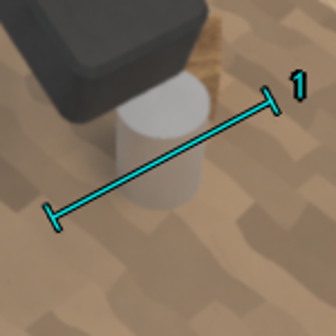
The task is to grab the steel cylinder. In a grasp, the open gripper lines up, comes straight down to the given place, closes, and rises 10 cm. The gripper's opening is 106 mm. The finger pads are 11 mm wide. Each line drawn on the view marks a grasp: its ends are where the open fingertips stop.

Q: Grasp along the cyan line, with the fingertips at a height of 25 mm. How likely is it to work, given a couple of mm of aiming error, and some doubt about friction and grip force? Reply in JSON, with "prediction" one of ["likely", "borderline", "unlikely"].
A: {"prediction": "likely"}
